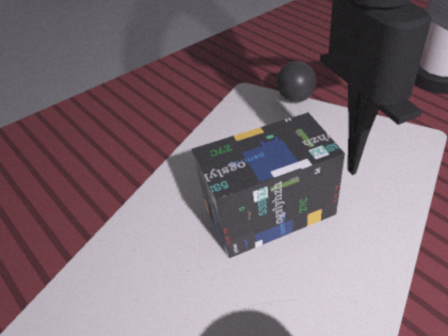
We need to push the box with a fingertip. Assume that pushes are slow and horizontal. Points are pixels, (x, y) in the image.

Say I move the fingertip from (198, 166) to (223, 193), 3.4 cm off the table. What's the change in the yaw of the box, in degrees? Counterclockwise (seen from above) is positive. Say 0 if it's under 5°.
18
